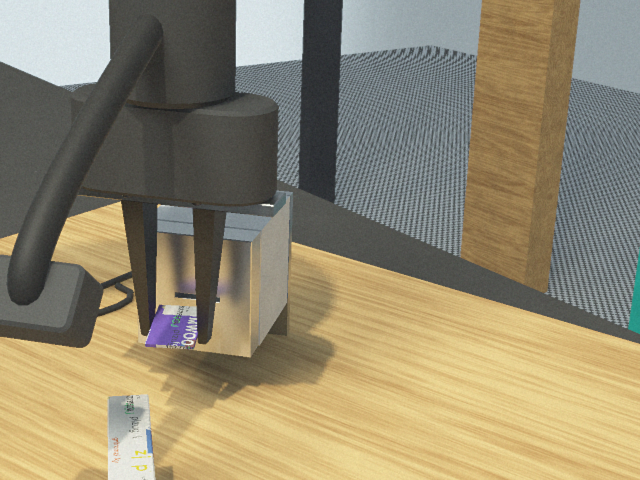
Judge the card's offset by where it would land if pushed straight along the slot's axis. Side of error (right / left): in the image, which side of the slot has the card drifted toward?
Left
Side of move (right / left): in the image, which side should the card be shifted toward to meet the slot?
Right
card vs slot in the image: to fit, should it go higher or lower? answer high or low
high
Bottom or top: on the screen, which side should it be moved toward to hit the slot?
top
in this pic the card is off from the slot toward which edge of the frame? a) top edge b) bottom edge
b
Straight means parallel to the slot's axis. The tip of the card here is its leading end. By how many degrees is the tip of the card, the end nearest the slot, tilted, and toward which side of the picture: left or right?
7° to the left
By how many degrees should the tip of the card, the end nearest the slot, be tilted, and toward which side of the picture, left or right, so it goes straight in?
7° to the right
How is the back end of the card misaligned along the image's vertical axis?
Tilted down
